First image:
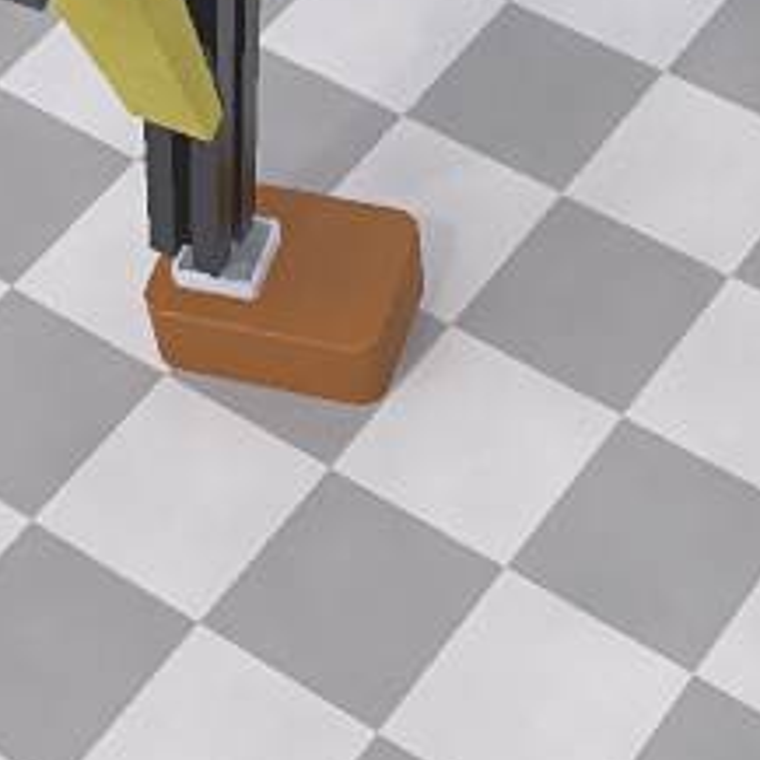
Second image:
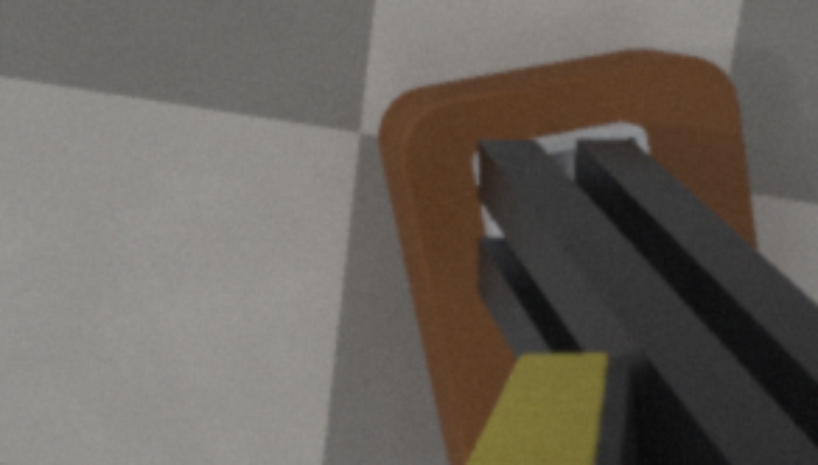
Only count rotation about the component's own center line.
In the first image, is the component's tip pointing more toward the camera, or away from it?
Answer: Away
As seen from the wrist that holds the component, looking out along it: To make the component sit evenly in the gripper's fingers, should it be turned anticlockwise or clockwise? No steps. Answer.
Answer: Anticlockwise
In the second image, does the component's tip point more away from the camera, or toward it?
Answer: Away
